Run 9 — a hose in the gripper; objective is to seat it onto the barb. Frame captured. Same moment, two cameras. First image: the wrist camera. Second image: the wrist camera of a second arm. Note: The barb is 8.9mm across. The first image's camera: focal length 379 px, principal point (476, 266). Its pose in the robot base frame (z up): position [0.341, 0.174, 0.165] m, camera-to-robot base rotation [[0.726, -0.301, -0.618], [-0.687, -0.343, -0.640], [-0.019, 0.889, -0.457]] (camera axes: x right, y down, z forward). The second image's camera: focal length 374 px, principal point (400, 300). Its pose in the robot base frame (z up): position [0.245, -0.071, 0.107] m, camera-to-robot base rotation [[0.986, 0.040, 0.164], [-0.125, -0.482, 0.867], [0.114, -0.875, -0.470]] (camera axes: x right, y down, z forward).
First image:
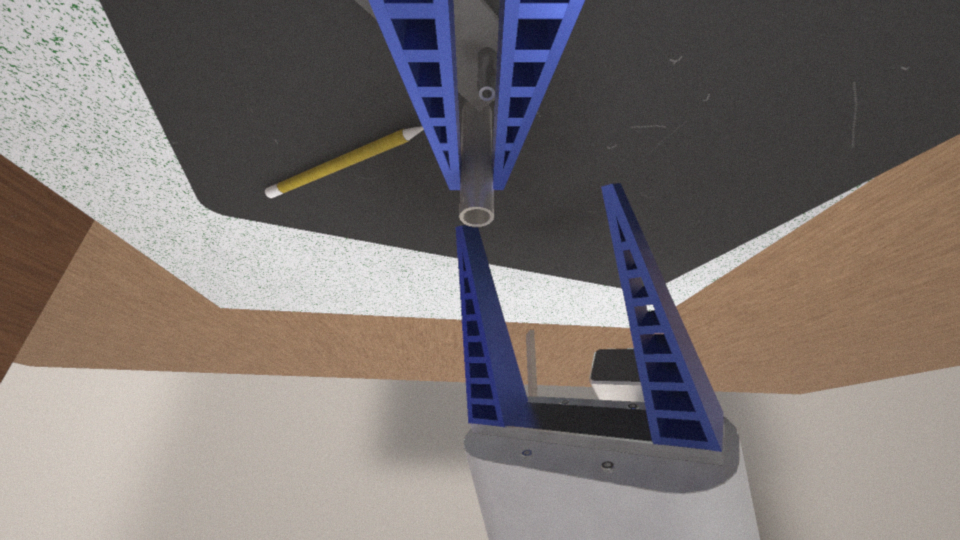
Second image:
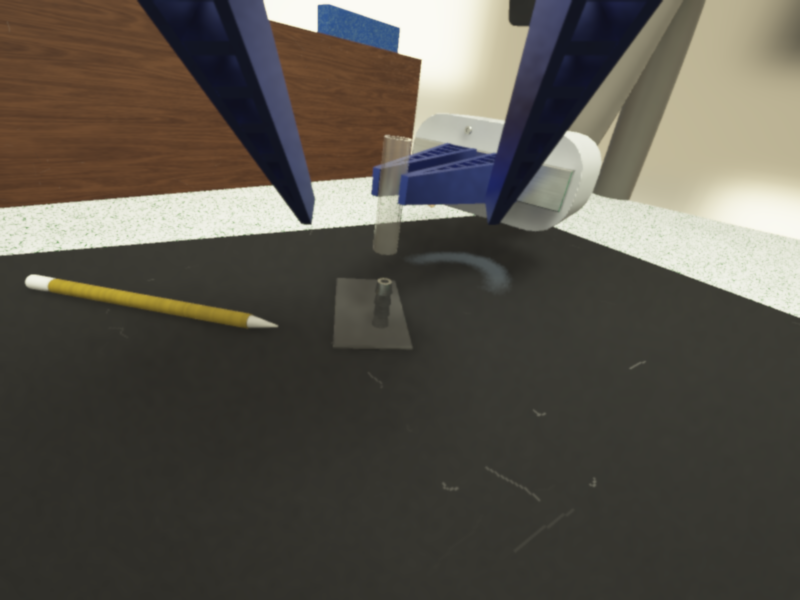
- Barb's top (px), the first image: (486, 93)
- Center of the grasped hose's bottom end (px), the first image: (476, 111)
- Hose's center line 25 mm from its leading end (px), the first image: (476, 158)
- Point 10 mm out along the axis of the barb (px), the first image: (486, 110)
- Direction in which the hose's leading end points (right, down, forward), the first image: [0.00, -0.89, 0.46]
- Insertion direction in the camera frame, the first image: [0.02, -0.89, 0.46]
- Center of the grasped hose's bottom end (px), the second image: (384, 250)
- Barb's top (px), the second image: (384, 281)
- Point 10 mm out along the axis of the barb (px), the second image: (386, 262)
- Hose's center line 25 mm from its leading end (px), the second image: (390, 199)
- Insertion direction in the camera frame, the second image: [-0.11, 0.87, 0.47]
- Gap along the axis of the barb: 14.1 mm
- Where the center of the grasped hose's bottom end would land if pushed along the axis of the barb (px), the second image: (382, 276)
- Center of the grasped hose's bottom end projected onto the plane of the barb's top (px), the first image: (477, 87)
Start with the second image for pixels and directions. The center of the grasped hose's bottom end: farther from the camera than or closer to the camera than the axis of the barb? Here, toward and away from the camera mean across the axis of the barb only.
Farther
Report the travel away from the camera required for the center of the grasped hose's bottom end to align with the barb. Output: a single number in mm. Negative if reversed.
-4.9
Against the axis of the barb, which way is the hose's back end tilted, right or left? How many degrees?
1° right
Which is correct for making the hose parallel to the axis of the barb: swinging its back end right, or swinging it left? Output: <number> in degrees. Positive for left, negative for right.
1
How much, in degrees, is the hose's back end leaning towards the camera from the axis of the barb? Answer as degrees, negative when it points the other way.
1
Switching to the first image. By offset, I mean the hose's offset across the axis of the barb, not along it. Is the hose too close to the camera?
Yes.
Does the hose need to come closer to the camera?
No.
